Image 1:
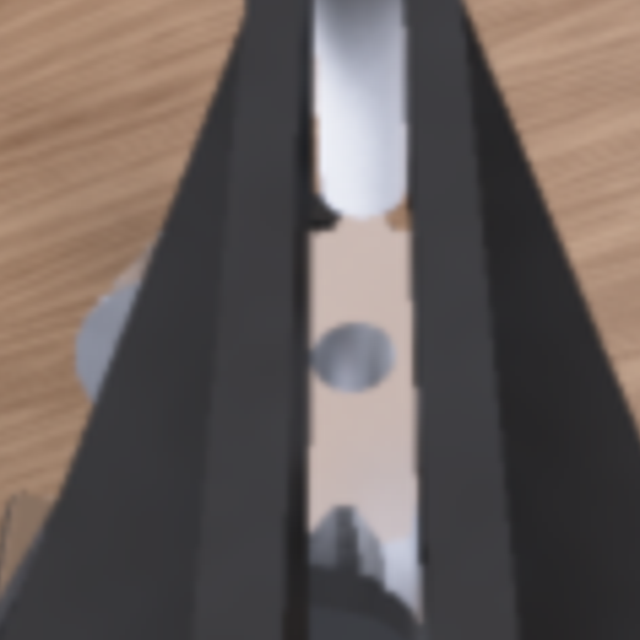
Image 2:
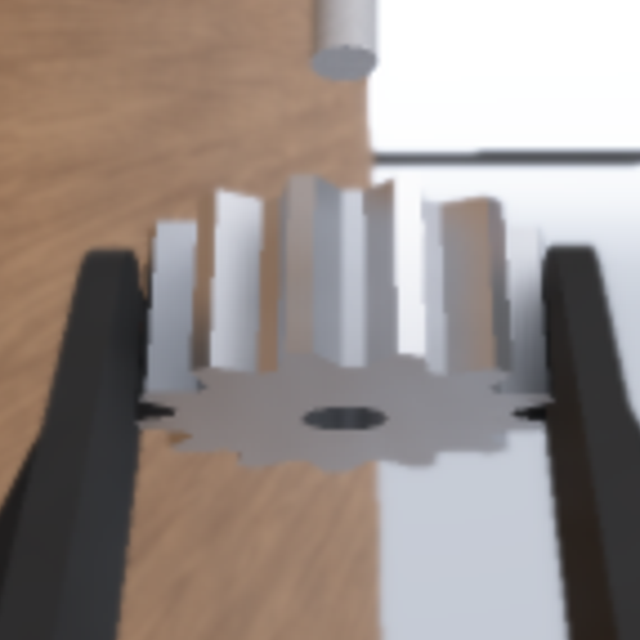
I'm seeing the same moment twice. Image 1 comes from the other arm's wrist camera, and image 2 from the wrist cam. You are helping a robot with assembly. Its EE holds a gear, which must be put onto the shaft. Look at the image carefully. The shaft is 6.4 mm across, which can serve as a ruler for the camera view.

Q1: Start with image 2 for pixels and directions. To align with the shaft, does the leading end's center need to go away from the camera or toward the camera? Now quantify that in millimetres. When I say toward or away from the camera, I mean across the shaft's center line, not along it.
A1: 1 mm away

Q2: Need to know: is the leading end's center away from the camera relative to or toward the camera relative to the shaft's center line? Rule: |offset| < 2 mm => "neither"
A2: neither

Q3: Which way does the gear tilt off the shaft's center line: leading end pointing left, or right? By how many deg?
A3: 0.0°
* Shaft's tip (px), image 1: [364, 184]
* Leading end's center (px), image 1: [353, 356]
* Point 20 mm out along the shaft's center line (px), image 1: [369, 361]
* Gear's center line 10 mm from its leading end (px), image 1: [361, 437]
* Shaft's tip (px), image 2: [345, 63]
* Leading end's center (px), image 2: [344, 255]
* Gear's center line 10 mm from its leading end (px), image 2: [344, 372]
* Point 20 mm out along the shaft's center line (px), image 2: [345, 268]
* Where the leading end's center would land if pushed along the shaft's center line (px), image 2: [344, 56]
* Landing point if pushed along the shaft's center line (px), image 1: [347, 184]
